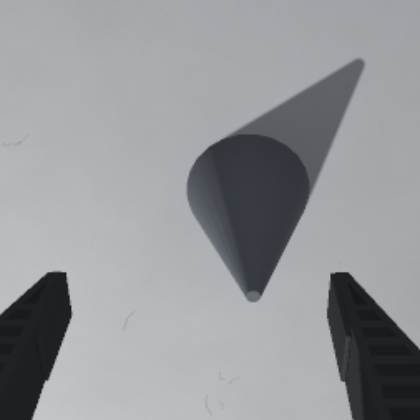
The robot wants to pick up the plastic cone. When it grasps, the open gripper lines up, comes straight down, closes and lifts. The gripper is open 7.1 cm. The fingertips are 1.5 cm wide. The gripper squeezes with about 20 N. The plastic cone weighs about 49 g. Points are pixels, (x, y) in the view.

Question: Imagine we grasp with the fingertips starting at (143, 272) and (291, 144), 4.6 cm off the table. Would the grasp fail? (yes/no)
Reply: yes
